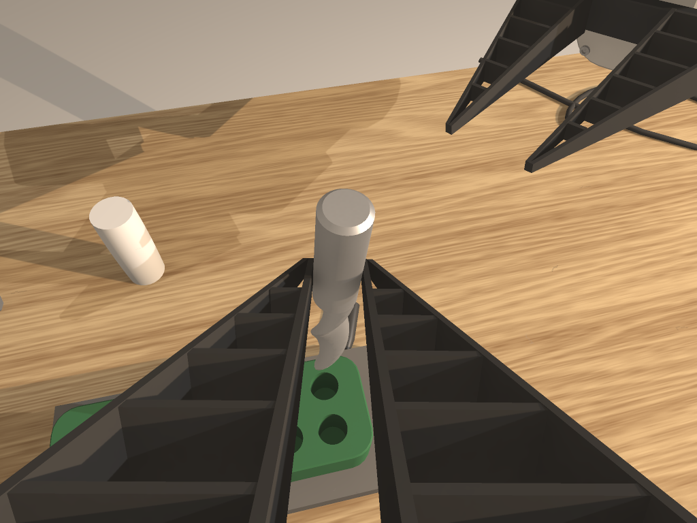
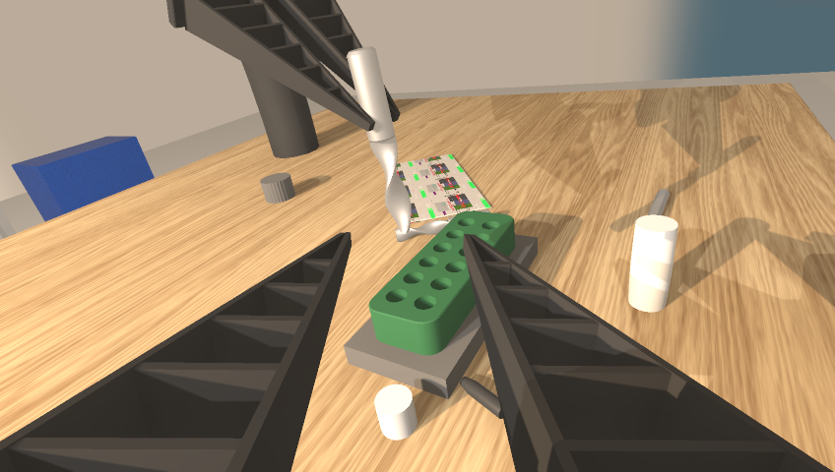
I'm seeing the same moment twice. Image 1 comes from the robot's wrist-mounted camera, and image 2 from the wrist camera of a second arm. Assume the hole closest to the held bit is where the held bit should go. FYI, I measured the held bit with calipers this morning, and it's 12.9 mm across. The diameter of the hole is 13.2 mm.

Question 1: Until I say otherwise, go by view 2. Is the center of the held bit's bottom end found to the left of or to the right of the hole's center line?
Left

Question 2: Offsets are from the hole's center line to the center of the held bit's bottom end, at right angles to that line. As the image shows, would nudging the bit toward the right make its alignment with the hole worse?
No

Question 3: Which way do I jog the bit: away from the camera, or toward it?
toward

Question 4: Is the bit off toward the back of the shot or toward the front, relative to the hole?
Toward the back

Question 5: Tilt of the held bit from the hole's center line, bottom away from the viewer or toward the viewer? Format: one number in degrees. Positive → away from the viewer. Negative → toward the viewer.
+1
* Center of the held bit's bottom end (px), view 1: (326, 356)
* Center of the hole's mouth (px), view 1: (324, 385)
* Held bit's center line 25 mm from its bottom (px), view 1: (330, 329)
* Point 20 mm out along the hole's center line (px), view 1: (323, 370)
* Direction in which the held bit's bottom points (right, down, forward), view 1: [-0.09, 0.53, 0.85]
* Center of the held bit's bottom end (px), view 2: (404, 228)
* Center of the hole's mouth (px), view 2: (425, 302)
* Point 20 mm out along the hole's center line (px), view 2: (420, 273)
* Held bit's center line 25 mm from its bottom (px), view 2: (393, 185)
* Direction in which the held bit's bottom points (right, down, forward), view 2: [0.20, 0.85, 0.48]
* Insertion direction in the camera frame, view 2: [0.14, 0.88, 0.46]
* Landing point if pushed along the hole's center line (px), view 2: (417, 301)
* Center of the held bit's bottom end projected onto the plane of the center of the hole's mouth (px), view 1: (327, 396)

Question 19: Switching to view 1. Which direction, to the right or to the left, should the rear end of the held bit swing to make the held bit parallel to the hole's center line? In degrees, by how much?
3 degrees left

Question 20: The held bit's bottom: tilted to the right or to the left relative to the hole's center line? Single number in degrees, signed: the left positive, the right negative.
+3

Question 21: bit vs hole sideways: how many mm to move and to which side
1.4 mm, left
